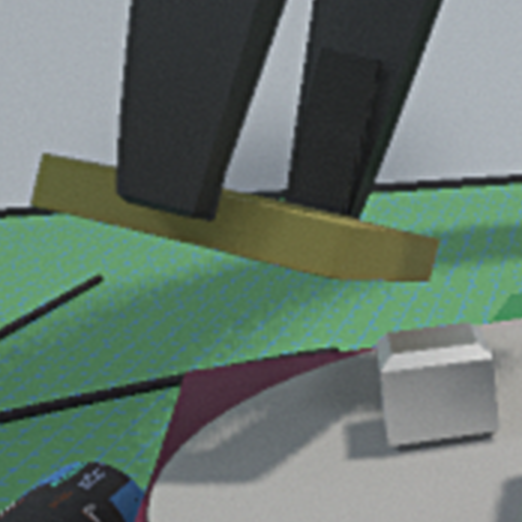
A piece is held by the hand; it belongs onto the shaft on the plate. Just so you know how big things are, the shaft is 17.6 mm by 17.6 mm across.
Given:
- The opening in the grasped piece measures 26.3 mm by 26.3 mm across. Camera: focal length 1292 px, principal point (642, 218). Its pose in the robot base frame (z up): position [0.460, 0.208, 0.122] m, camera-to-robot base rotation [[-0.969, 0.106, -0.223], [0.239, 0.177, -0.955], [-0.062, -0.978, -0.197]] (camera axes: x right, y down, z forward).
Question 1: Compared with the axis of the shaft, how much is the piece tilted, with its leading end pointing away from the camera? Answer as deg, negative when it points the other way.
-9
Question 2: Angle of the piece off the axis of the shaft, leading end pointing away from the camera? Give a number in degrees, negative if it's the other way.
-9
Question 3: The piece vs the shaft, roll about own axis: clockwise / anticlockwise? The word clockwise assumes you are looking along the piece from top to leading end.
Clockwise
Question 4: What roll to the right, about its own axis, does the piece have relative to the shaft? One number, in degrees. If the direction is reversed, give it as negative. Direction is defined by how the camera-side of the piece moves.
-22
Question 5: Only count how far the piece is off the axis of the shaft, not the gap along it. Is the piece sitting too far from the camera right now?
Yes
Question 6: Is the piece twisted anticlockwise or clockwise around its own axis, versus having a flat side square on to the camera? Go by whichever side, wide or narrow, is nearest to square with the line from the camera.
Clockwise
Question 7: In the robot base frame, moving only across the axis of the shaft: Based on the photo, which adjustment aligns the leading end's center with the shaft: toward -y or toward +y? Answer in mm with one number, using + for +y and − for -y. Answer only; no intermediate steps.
17.9
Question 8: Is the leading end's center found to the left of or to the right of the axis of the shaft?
Left
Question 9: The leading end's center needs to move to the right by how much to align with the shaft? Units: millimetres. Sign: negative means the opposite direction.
27.9
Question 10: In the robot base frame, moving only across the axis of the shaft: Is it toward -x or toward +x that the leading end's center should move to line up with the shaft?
-x
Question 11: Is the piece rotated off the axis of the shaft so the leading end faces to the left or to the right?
Left
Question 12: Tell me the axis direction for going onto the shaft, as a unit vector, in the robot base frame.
[0.00, 0.00, -1.00]
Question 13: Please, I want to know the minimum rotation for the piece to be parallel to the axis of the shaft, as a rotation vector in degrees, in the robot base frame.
[-9, 19, 0]
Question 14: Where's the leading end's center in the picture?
(248, 247)
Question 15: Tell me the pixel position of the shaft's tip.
(431, 337)
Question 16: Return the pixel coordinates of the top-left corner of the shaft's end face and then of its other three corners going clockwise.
(387, 332), (468, 322), (478, 343), (391, 354)
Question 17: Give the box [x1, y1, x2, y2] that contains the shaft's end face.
[387, 322, 478, 354]
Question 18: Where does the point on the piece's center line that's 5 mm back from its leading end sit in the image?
(255, 218)
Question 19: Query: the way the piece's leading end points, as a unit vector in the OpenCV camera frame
[-0.23, 0.97, -0.03]
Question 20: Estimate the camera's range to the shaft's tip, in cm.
21.5 cm
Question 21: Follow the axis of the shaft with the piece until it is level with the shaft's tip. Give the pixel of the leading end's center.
(258, 330)
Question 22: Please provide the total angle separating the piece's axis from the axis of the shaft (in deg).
21
